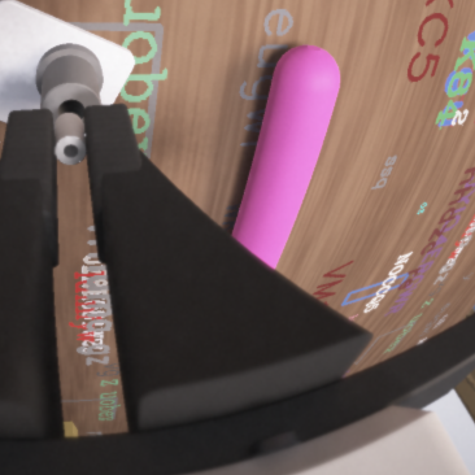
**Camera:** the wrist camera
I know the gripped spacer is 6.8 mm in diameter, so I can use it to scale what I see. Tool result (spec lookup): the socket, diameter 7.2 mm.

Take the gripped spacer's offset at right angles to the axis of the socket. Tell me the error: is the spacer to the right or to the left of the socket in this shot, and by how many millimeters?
To the left, 0.9 millimeters
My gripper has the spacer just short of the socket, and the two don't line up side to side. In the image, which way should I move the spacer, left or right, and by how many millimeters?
Right, 0.9 mm
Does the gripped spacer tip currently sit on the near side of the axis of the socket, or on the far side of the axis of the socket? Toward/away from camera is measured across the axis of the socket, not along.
near side
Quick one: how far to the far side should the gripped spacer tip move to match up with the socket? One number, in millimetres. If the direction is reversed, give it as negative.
0.9
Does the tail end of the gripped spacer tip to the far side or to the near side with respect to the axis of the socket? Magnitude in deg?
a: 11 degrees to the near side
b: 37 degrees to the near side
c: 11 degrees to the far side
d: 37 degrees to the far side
a
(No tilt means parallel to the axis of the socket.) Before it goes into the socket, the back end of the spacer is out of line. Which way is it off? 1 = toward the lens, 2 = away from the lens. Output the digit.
1
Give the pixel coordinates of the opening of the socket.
(71, 111)
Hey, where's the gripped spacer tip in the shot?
(68, 125)
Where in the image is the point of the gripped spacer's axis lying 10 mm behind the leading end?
(70, 142)
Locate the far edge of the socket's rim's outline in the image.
(72, 123)
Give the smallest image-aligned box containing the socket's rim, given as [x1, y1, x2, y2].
[57, 99, 85, 123]
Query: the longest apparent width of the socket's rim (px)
27
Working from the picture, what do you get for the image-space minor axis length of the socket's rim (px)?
23
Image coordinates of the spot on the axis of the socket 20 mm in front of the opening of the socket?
(74, 157)
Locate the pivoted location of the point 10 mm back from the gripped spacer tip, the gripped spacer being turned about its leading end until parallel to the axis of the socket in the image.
(69, 149)
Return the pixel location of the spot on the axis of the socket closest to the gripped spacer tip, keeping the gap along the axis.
(72, 128)
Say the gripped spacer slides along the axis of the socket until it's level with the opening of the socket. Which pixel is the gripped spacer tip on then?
(67, 108)
